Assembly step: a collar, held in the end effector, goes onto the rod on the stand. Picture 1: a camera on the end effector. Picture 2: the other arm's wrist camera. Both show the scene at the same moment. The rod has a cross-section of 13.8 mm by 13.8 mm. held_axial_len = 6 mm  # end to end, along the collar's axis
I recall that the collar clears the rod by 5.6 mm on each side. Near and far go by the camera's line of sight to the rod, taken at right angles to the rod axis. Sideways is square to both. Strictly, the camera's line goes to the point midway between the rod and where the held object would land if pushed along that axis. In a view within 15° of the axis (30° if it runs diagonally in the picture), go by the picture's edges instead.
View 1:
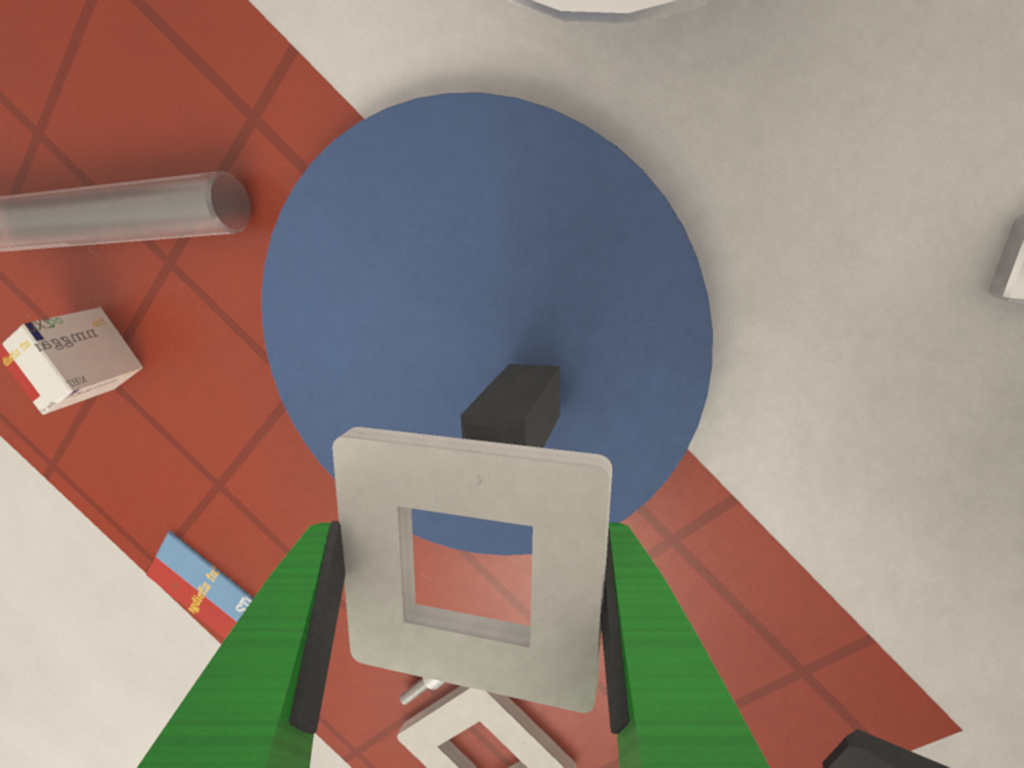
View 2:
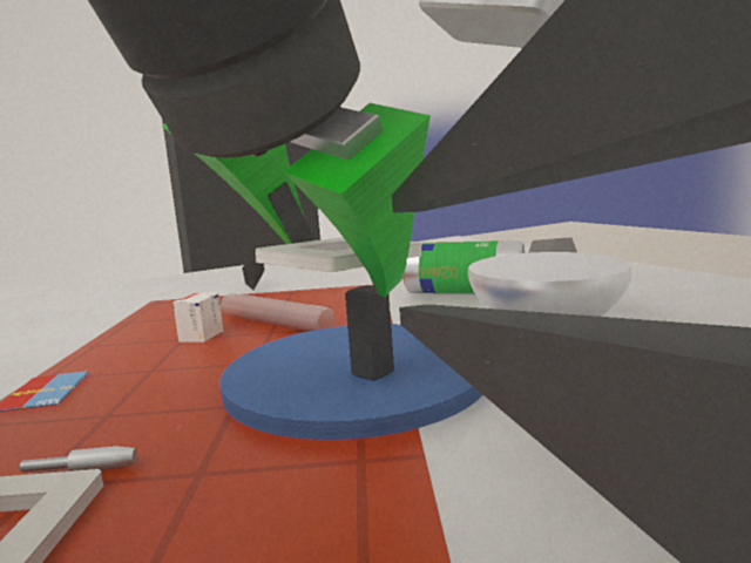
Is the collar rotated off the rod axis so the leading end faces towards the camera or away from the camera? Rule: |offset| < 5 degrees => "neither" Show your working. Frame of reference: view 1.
Leading end at (474, 560)
10 mm back along its center line: (455, 592)
If it were straight, that would be at (455, 594)
The difference has a component of 1.6 px towards the camera
At about 4.41 px/mm, that's 1.6 / 4.41 = 0.4 mm
Its back end leans asin(0.4 / 10) = 2° that way, so its leading end points away from the camera
Answer: neither

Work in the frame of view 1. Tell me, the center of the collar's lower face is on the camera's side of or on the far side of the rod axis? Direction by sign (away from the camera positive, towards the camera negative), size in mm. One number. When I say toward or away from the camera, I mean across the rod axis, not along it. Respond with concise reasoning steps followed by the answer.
View 1: leading end at (474, 560), rod at (491, 450)
View 2: leading end at (338, 259), rod at (366, 288)
Let g be the gap along the axis, d the offset away from view 1's camera, and s the offset to the right in view 1
s ≈ 8.3 mm
In view 1 it looks 18.7 mm out along the axis: 0.51 g + 0.86 d - 0.06 s = 18.7
In view 2 it looks 12.8 mm out along the axis: 0.98 g - 0.06 d - 0.21 s = 12.8
Solving: g = 15.6 mm, d = 13.0 mm
Answer: 13.0

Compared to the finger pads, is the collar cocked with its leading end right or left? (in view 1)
Right

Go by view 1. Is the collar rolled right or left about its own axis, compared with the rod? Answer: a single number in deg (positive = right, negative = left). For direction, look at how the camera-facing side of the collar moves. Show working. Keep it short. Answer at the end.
Across its leading end, its midline runs from (356, 540) to (604, 582)
Matched to the rod, that would run from (357, 544) to (604, 577)
So it's rolled about 2° right
Answer: 2
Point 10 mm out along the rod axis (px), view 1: (476, 472)
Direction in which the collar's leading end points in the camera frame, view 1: [0.26, -0.28, 0.92]
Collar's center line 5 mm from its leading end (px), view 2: (338, 247)
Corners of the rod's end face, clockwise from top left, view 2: (349, 289), (366, 284), (384, 286), (367, 292)
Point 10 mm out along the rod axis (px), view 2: (365, 265)
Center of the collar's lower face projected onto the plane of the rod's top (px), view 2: (342, 295)
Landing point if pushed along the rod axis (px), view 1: (497, 516)

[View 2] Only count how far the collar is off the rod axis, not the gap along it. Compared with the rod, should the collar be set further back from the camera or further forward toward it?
Further back
